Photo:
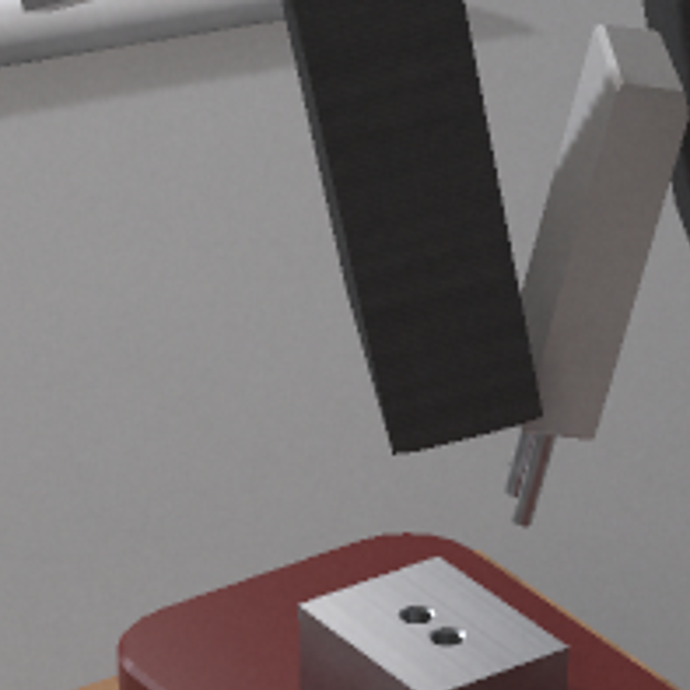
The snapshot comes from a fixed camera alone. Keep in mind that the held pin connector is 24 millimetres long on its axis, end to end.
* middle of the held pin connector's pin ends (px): (517, 505)
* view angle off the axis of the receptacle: 60°
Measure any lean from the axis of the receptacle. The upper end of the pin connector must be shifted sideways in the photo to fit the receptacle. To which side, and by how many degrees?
Left, 13°
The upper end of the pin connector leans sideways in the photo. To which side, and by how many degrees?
Right, 13°
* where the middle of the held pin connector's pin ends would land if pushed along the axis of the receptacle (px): (516, 600)
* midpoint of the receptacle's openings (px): (432, 625)
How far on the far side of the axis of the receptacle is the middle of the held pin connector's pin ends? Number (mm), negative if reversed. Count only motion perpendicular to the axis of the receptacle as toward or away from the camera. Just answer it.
2
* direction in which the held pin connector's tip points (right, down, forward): [-0.16, 0.78, 0.60]
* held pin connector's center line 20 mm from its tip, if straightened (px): (521, 119)
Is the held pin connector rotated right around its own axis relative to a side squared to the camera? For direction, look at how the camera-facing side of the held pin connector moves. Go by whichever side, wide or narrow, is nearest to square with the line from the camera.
yes
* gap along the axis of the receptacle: 5 mm
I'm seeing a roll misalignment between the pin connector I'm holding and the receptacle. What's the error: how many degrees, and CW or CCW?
27° CW
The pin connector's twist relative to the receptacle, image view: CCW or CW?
CW
